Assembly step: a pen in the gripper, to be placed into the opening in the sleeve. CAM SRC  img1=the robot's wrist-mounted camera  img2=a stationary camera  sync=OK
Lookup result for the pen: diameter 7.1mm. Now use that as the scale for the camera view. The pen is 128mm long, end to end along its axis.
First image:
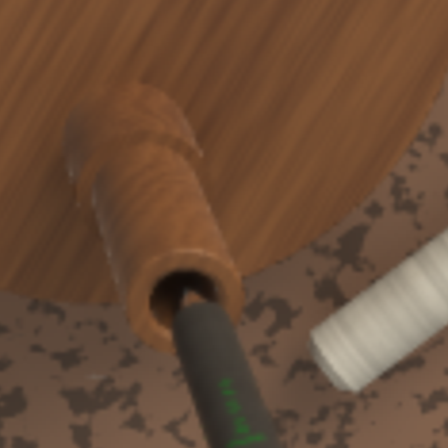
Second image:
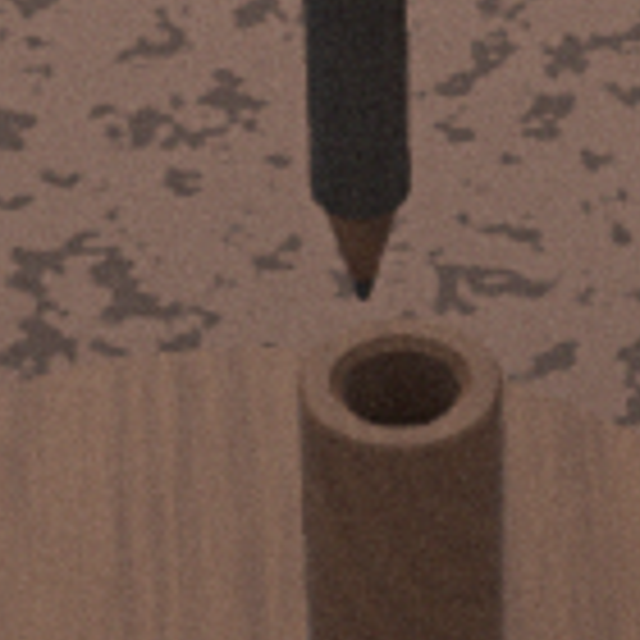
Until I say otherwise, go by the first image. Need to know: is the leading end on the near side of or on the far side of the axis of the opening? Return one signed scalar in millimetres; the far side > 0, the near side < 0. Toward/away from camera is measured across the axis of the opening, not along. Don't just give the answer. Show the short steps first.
The first image: leading end at (188, 292), opening at (185, 304)
The second image: leading end at (363, 299), opening at (400, 380)
Let g be the gap along the axis, d the offset away from the first image's camera, and s the offset to the right in the first image
s ≈ 0.8 mm
In the first image it looks -1.3 mm out along the axis: 0.45 g + 0.89 d = -1.3
In the second image it looks 5.8 mm out along the axis: 0.76 g - 0.42 d + 0.49 s = 5.8
Solving: g = 4.9 mm, d = -4.0 mm
So: -4.0
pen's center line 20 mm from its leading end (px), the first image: (215, 367)
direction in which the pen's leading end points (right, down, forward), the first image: [-0.35, -0.46, 0.81]
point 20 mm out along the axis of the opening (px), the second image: (395, 158)
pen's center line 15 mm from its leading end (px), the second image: (358, 131)
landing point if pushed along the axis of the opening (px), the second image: (365, 353)
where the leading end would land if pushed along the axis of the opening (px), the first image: (181, 275)
